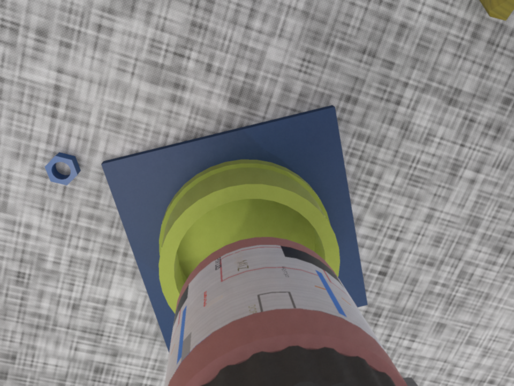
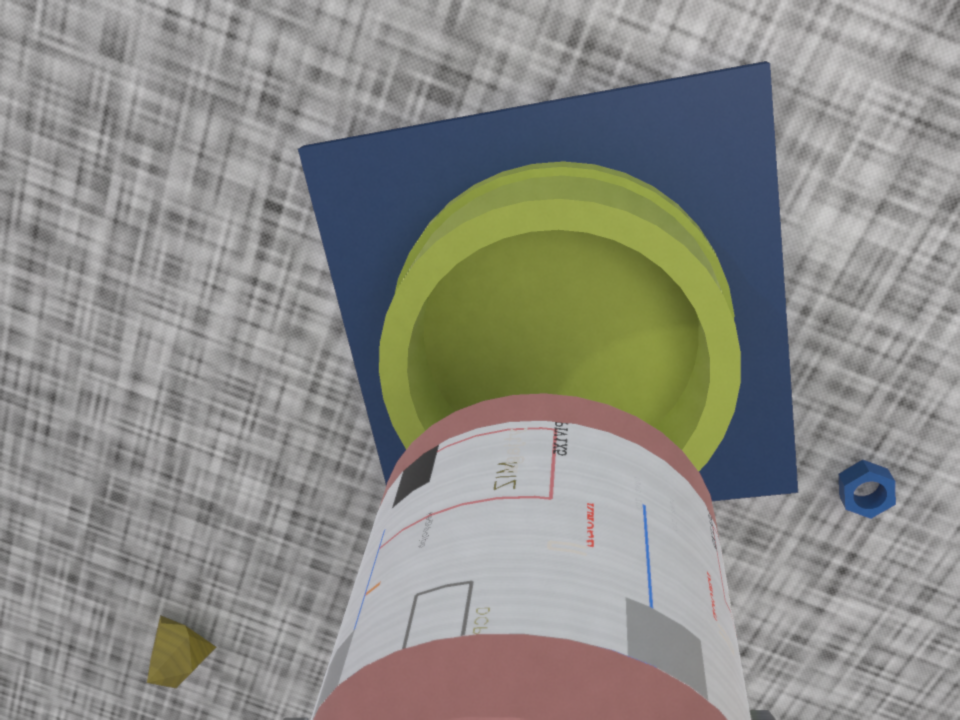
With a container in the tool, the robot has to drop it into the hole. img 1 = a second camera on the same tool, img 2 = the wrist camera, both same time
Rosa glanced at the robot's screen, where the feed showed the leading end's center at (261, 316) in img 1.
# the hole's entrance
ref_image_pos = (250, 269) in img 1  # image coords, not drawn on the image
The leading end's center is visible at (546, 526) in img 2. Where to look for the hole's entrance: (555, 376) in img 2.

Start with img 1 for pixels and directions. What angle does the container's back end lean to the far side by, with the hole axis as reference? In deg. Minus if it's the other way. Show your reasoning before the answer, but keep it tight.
Leading end at (261, 316)
30 mm back along its center line: (272, 365)
If it were straight, that would be at (272, 375)
The difference has a component of 9.8 px to the near side
At about 2.74 px/mm, that's 9.8 / 2.74 = 3.6 mm
Its back end leans asin(3.6 / 30) = 7° that way, so its leading end points to the far side
=> -7
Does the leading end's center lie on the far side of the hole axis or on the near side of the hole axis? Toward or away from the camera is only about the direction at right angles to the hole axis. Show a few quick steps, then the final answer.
Img 1: leading end at (261, 316), hole at (250, 269)
Img 2: leading end at (546, 526), hole at (555, 376)
Let g be the gap along the axis, d the offset away from img 1's camera, and s the offset to the right in img 1
s ≈ 0.8 mm
In img 1 it looks 16.5 mm out along the axis: 0.5 g + 0.87 d = 16.5
In img 2 it looks 27.4 mm out along the axis: 0.41 g - 0.9 d + 0.15 s = 27.4
Solving: g = 47.8 mm, d = -8.5 mm
=> Near side
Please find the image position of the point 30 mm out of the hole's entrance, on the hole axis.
(257, 307)
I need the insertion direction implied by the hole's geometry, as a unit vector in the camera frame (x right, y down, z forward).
[-0.10, -0.34, 0.93]
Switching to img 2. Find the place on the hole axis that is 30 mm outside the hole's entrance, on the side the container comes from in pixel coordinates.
(550, 439)
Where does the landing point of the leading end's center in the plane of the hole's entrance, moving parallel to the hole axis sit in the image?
(555, 409)
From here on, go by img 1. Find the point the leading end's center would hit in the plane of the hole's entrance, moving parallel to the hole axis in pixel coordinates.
(249, 253)
